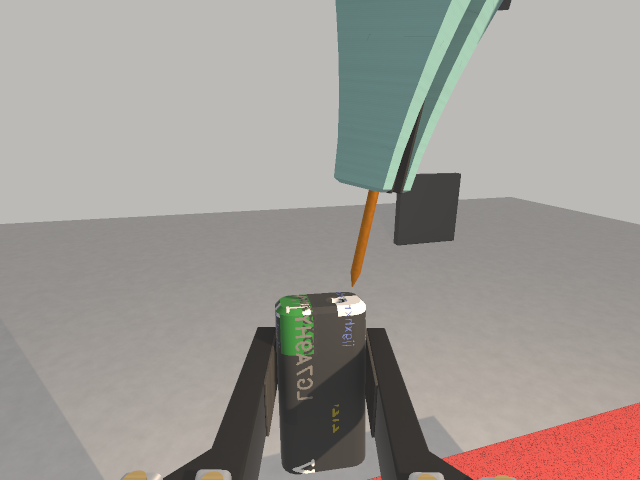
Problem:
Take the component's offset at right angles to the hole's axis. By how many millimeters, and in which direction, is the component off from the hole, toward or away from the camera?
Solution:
11 mm toward the camera
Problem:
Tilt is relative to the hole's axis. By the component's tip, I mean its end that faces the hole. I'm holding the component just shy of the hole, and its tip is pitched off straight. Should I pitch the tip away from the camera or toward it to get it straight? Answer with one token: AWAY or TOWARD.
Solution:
TOWARD
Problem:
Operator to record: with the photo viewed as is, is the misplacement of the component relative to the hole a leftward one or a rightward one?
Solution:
Rightward
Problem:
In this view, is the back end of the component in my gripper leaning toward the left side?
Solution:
No
